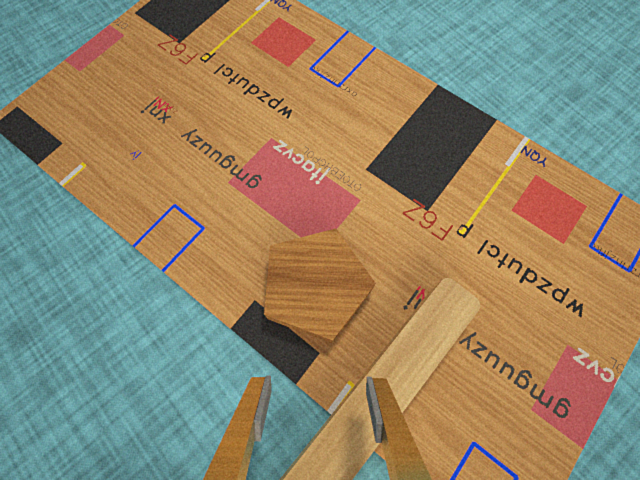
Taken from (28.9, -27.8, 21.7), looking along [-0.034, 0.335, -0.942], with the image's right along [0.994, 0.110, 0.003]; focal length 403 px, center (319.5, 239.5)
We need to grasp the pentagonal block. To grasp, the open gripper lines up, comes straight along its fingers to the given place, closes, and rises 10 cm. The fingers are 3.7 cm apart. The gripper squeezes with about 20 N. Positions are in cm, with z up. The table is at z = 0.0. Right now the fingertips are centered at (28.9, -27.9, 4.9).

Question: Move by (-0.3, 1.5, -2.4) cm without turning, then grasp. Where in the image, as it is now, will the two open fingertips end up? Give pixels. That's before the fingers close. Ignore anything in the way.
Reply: (274, 348) and (355, 349)

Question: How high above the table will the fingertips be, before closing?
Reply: 2.5 cm

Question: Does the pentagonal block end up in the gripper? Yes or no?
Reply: No

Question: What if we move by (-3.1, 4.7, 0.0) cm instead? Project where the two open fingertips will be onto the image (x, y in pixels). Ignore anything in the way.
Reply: (217, 260) and (302, 261)

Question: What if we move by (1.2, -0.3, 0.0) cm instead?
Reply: (301, 396) and (397, 397)
